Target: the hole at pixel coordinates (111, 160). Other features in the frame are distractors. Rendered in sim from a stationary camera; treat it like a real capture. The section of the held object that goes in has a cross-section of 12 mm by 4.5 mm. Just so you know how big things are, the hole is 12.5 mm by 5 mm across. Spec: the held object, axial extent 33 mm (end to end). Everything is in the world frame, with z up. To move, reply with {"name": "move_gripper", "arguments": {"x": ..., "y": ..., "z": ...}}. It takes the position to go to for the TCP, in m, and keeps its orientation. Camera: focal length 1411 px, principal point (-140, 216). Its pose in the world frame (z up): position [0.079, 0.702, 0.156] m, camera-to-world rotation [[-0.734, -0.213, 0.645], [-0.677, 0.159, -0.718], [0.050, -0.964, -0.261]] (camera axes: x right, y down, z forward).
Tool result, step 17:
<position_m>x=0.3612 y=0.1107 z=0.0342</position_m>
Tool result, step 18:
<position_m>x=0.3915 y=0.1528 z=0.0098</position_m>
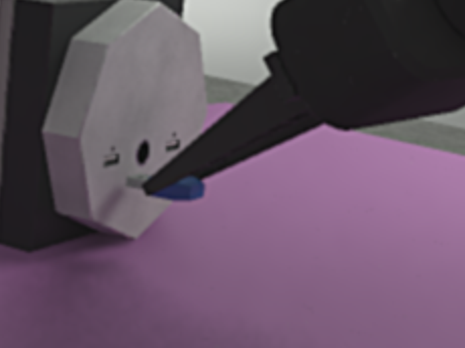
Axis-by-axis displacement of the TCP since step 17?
x=0.0303 y=0.0421 z=-0.0244
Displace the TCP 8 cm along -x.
{"name": "move_gripper", "arguments": {"x": 0.3115, "y": 0.1528, "z": 0.0098}}
